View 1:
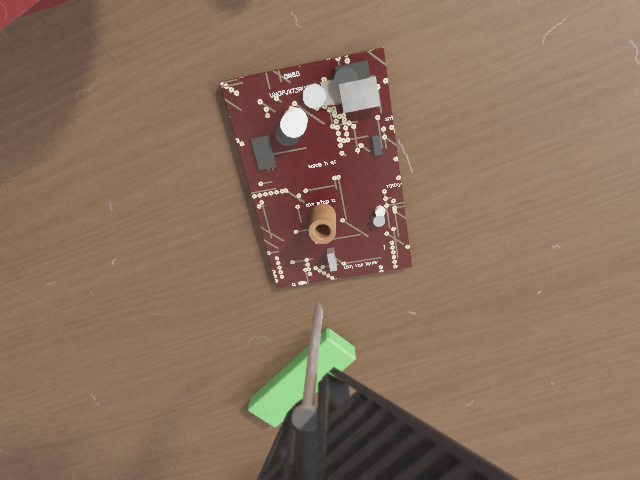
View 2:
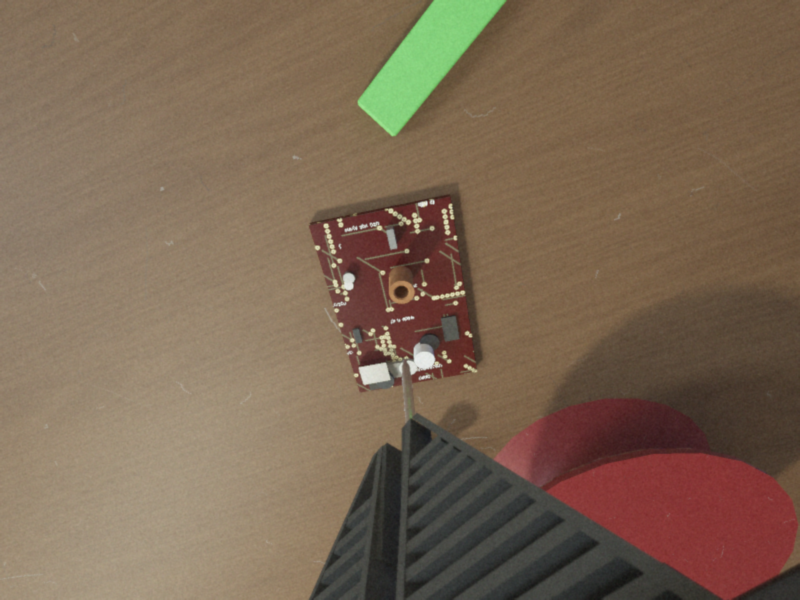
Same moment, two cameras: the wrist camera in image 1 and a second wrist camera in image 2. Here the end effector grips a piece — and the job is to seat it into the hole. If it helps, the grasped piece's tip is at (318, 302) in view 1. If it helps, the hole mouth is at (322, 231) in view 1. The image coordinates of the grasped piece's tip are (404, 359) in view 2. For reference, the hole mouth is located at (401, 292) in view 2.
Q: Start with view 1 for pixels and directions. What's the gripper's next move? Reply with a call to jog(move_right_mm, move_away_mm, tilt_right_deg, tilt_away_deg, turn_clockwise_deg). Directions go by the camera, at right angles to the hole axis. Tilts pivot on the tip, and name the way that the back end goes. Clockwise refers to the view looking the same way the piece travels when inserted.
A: jog(0.0, -0.1, 2, 1, 0)
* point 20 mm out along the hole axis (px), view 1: (320, 262)
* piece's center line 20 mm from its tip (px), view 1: (313, 357)
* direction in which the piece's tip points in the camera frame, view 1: [0.05, -0.41, 0.91]
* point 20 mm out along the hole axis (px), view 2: (403, 321)
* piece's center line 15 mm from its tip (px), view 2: (408, 398)
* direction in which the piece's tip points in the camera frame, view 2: [-0.05, -0.45, 0.89]
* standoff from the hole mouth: 40 mm
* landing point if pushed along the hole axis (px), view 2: (401, 292)
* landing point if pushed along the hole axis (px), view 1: (322, 232)
